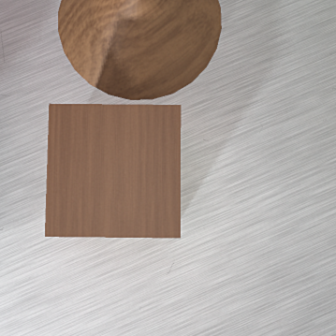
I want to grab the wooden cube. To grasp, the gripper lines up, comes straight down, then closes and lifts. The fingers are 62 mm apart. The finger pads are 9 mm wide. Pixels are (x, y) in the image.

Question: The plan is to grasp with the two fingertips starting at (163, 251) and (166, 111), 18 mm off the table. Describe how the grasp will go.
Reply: It's held firmly, and lifts cleanly.
